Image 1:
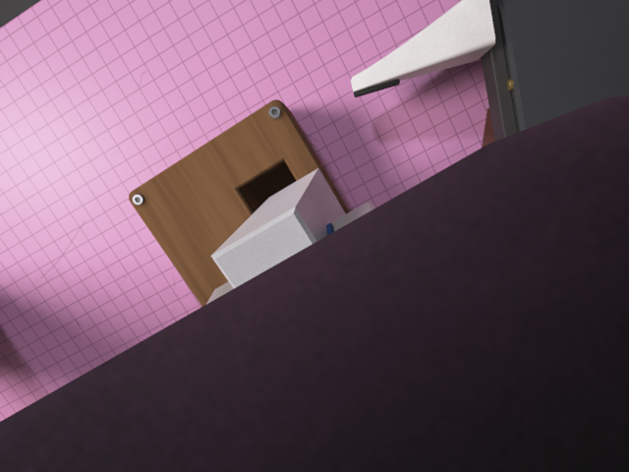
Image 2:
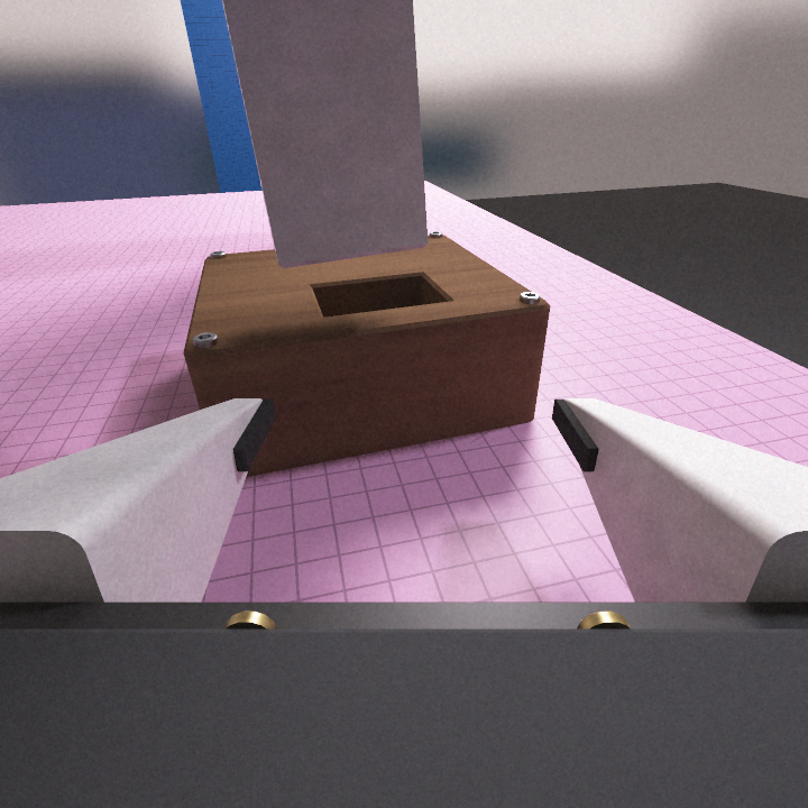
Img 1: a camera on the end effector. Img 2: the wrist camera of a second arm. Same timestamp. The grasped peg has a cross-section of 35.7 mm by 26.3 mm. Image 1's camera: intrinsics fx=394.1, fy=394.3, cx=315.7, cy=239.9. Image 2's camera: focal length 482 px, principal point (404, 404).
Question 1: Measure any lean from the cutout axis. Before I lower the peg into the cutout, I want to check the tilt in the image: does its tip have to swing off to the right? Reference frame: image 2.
No
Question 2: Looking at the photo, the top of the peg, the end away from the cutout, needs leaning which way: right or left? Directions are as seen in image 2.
right
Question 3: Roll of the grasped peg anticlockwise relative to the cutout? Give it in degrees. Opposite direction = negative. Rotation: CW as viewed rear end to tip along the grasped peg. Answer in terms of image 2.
0.0
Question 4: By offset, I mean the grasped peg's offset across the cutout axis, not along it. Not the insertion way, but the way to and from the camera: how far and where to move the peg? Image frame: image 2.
16 mm farther from the camera
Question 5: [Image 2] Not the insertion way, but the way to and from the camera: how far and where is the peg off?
16 mm too close to the camera
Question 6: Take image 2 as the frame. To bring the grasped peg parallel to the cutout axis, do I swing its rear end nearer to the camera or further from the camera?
Nearer
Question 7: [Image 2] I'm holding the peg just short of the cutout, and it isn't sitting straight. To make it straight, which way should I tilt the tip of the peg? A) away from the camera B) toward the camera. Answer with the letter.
A
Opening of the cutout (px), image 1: (280, 206)
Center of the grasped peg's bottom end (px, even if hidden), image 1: (314, 216)
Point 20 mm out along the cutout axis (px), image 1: (274, 212)
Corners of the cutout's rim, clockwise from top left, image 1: (237, 189), (284, 160), (322, 224), (276, 251)
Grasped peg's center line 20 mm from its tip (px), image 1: (310, 227)
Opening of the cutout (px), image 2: (377, 292)
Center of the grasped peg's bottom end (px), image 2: (346, 249)
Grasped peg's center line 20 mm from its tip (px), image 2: (334, 163)
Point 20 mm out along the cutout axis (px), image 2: (374, 224)
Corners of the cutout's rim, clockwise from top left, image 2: (311, 285), (421, 272), (450, 300), (323, 315)
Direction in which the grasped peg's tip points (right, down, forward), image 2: [0.09, 0.87, 0.48]
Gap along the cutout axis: 17 mm
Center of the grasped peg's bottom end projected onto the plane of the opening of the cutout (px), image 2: (352, 313)
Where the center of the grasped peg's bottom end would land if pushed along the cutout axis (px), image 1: (315, 210)
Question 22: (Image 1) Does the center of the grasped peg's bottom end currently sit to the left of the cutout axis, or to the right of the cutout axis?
Right
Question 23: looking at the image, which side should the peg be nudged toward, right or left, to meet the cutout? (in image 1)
left
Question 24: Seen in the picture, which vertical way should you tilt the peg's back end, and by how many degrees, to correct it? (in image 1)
Up, 4.6°
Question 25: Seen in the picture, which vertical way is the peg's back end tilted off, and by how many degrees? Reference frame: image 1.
Down, 4.6°
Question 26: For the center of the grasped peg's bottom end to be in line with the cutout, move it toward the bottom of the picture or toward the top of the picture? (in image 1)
Up
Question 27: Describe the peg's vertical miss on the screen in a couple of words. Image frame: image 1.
Too far down
